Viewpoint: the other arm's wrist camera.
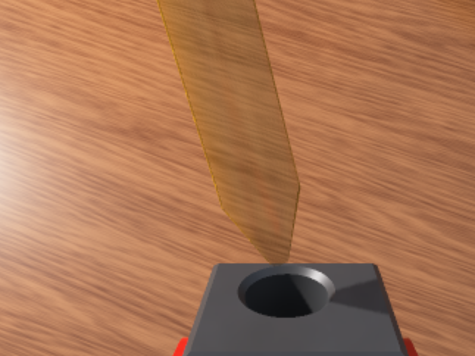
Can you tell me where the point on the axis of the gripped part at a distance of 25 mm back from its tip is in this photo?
[255, 177]
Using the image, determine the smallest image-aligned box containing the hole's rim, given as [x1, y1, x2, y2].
[244, 268, 328, 313]
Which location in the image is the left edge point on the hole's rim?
[244, 289]
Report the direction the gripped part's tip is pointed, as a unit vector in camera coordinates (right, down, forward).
[0.23, 0.91, 0.33]
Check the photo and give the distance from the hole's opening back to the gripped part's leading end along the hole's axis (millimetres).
11.6
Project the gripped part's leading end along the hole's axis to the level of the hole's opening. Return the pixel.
[279, 296]
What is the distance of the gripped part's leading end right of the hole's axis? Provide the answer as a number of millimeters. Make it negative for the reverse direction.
-2.0
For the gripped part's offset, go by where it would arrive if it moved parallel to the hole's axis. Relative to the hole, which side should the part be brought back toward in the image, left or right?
Right
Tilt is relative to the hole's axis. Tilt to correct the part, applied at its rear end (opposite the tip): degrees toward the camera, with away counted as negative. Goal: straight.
3°
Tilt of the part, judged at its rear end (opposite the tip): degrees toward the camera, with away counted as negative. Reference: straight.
-3°
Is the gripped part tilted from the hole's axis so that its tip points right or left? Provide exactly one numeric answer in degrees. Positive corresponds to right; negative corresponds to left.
13
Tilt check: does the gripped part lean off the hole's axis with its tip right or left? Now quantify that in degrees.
13° right
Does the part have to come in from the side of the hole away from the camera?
No
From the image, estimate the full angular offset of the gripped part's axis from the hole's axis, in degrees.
14
